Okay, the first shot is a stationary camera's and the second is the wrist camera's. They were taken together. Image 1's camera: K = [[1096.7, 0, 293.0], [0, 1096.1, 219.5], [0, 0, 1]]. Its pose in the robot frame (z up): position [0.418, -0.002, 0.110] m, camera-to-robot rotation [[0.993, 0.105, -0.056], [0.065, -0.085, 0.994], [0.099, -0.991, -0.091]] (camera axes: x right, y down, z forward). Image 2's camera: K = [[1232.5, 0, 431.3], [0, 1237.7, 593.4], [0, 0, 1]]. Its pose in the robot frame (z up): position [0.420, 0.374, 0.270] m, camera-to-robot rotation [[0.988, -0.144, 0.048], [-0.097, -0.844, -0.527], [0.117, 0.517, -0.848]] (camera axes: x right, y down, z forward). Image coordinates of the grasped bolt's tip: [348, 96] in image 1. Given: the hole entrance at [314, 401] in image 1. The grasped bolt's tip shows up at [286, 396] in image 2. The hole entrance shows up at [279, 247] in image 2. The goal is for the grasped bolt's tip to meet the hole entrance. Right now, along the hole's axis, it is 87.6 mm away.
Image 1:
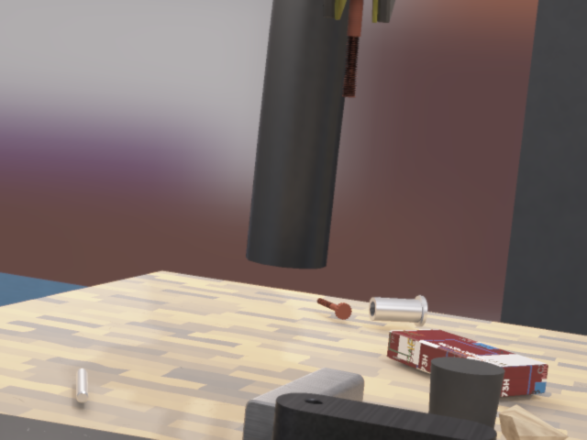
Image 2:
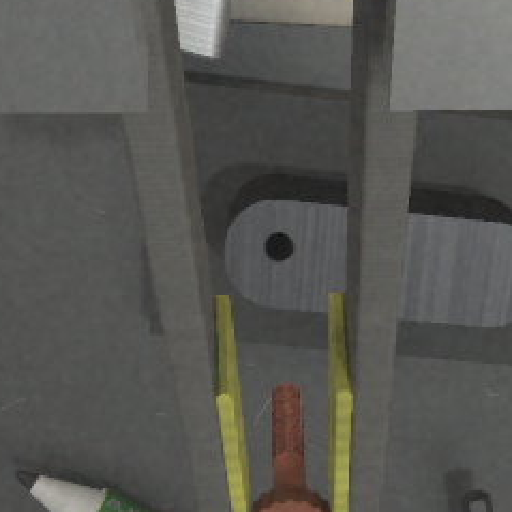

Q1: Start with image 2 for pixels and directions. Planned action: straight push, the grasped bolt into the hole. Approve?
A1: No. Tilt the grasped bolt's back end 6 degrees to the near side, pivoting on its tip. Shift the grasped bolt 0.52 cm to the far side. Then slide it straight in.
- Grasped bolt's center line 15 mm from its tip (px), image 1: [353, 43]
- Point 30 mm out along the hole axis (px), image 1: [324, 298]
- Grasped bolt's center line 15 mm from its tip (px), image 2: [288, 455]
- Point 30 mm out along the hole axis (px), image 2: [281, 296]
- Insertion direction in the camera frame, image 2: [-0.12, -0.52, 0.85]
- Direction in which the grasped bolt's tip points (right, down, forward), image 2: [-0.11, -0.60, 0.79]
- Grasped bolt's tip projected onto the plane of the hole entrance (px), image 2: [279, 220]
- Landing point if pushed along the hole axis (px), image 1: [317, 397]
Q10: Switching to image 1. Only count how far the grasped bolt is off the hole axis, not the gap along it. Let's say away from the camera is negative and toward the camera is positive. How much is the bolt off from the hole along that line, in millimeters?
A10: -5.2 mm
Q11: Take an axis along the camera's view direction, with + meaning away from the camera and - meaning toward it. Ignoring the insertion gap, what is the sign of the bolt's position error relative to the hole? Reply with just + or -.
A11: +
